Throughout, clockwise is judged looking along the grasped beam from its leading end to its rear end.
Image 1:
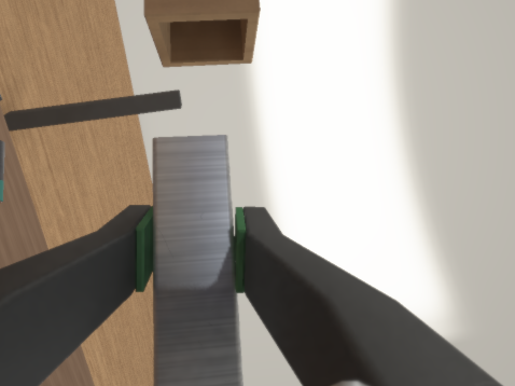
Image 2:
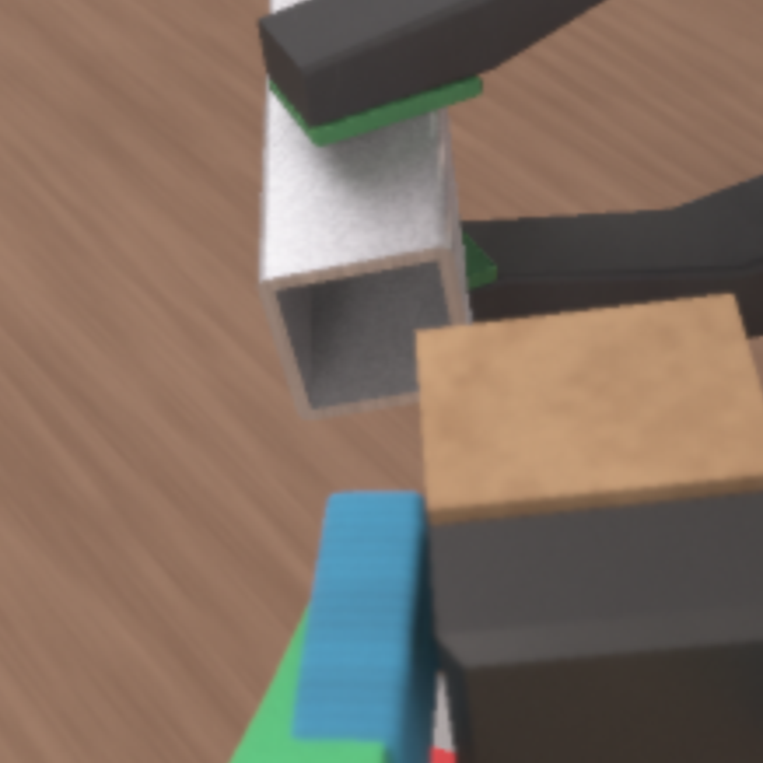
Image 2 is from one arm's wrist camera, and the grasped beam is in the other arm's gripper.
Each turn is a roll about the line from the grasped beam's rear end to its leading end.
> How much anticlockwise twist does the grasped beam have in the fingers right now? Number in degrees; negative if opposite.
4
